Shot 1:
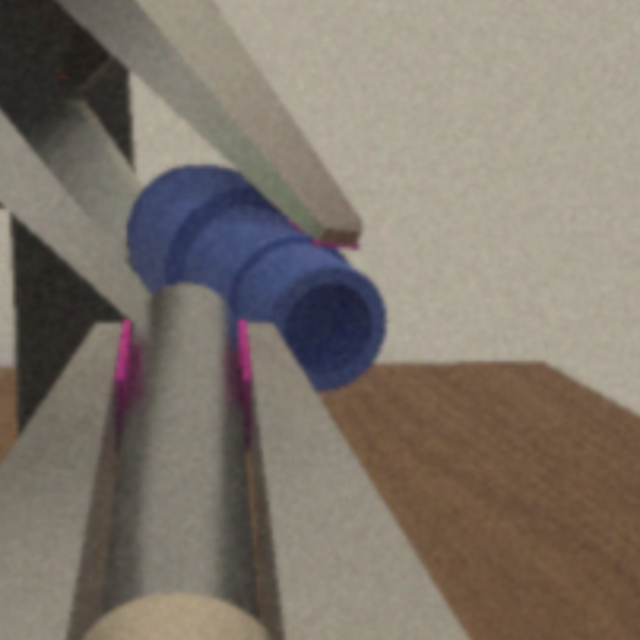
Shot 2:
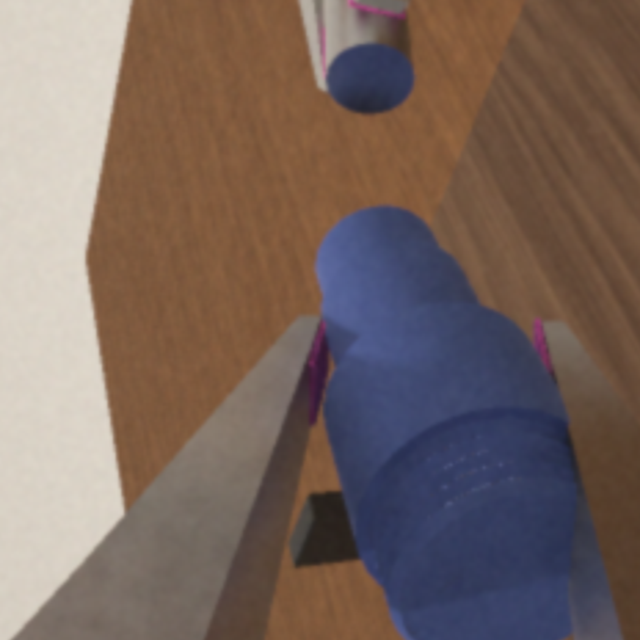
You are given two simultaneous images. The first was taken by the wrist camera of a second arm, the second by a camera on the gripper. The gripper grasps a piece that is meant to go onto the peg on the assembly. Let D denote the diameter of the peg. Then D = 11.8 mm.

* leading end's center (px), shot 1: [328, 329]
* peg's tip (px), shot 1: [185, 332]
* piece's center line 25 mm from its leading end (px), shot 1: [259, 279]
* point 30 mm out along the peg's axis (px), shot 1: [187, 248]
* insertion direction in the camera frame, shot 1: [0.00, 0.24, -0.97]
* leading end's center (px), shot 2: [377, 259]
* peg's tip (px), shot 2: [370, 79]
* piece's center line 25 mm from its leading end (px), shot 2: [421, 366]
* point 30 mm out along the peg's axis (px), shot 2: [380, 239]
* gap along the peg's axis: 15.1 mm
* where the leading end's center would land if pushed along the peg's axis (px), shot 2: [372, 184]
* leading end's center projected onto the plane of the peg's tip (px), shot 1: [341, 378]
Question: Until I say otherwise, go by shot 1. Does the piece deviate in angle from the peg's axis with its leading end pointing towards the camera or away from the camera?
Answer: towards
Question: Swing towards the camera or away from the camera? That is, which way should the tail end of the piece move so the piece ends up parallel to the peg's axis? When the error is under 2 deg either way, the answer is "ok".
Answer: towards
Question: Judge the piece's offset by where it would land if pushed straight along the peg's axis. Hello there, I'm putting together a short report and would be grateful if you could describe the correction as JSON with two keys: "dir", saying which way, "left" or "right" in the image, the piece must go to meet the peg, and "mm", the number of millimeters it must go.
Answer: {"dir": "left", "mm": 17.0}
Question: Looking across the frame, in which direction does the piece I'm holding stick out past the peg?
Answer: To the right.
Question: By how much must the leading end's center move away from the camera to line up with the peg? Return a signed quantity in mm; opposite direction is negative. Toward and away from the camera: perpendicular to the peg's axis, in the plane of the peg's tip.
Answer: -7.9
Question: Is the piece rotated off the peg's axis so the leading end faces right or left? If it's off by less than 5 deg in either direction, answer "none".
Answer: right
